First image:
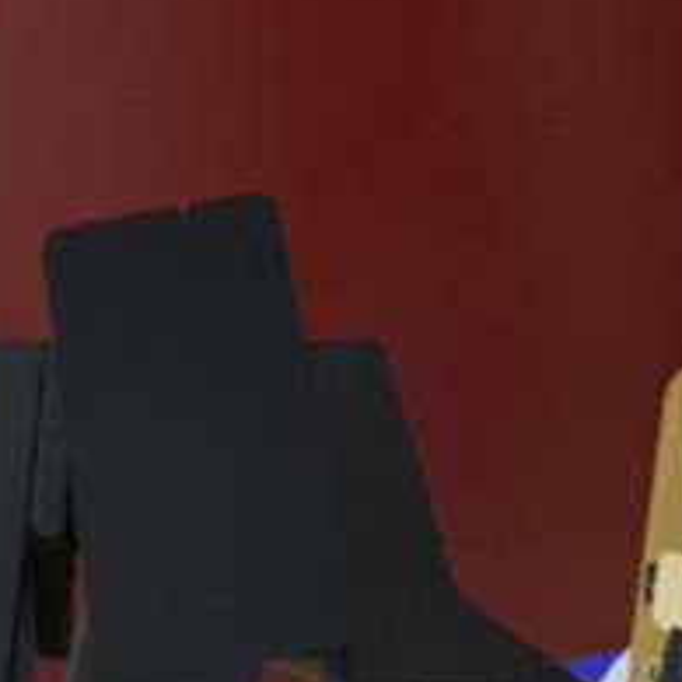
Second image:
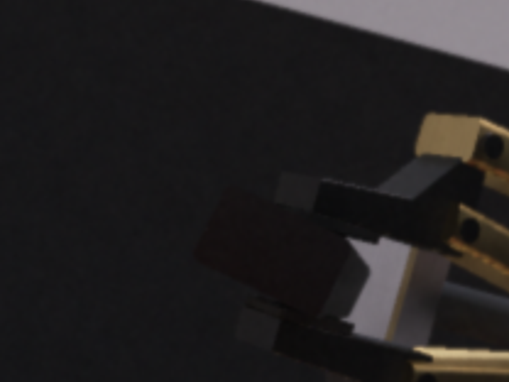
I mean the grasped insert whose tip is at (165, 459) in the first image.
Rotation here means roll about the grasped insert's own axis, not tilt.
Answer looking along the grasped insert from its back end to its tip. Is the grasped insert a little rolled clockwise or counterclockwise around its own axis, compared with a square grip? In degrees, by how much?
Counterclockwise, 10.0°
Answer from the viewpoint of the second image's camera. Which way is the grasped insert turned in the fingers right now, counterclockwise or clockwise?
Clockwise
